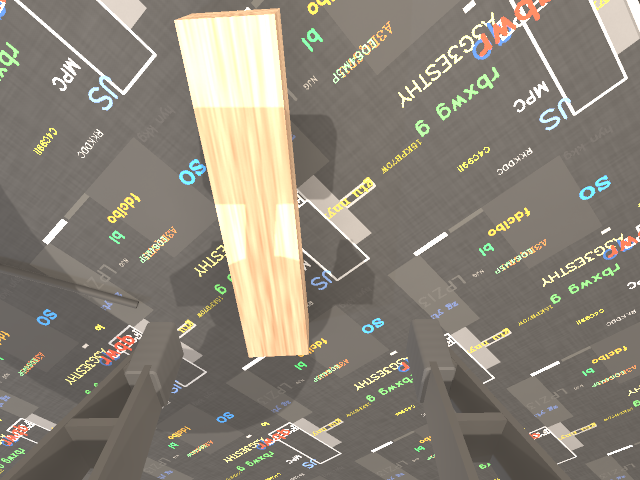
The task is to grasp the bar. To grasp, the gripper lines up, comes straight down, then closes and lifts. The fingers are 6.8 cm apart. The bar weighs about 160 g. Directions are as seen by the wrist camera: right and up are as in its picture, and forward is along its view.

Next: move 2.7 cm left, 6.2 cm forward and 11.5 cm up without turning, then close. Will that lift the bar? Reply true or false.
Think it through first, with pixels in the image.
Open fingertips: (168, 49) and (319, 48)
Their height above the table: 2.0 cm
Way in: clear.
The fingers overlap it by 1.1 cm from their tips.
Width at the pads: 4.1 cm
Once gripped, the pads press on it head-on.
Weight: about 160 g
Center of mass: (261, 215), 9.0 cm horizontally from the middle of where it's gripped
The pads can hold that.
Answer: true

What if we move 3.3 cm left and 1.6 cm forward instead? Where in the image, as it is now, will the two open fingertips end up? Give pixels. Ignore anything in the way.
(98, 327) and (299, 324)

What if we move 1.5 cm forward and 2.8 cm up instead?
(195, 245) and (398, 243)

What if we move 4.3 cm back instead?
(104, 392) and (455, 387)

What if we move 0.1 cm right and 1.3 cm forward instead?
(197, 329) and (402, 326)
